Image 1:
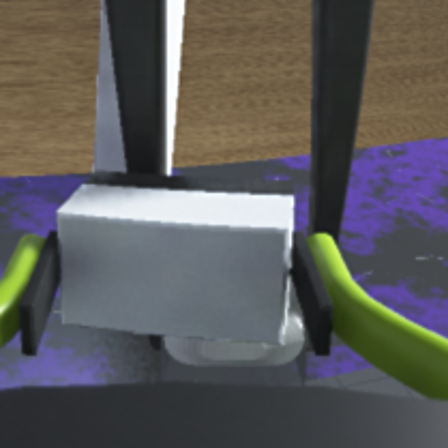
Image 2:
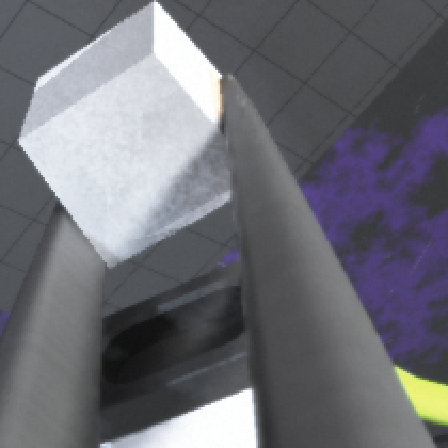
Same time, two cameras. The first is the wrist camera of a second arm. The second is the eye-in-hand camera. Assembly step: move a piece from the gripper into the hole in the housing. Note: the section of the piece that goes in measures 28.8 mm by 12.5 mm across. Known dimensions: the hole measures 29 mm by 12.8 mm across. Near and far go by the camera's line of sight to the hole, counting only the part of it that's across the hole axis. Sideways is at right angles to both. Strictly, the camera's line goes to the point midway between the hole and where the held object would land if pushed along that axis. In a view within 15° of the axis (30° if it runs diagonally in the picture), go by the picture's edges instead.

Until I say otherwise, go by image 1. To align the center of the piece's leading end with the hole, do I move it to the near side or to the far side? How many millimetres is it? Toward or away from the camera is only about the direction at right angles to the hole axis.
24 mm to the near side
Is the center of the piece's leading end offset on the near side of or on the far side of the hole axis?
Far side
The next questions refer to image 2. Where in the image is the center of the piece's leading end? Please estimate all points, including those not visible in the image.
[203, 208]
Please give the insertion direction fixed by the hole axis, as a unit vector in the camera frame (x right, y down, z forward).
[0.47, 0.75, 0.46]
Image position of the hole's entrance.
[173, 331]
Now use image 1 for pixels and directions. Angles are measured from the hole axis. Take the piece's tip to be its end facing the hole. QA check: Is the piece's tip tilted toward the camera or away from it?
The tip is tilted 5° toward the camera.
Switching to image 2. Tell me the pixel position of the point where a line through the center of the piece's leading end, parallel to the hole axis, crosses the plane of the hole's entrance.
[204, 211]
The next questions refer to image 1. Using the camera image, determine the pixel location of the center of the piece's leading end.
[234, 349]
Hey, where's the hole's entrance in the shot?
[193, 228]
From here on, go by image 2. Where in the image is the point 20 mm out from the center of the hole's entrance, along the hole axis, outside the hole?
[109, 249]
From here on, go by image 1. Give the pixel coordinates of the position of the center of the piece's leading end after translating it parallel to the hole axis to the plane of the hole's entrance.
[233, 351]
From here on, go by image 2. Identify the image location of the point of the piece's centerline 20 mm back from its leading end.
[140, 130]
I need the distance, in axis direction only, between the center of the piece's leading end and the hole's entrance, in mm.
1
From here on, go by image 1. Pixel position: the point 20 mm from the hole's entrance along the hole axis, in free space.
[208, 193]
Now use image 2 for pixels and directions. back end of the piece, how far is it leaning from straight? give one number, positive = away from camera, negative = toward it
+6°
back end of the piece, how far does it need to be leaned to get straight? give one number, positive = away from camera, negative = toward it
-6°
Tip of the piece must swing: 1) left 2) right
1
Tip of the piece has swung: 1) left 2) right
2
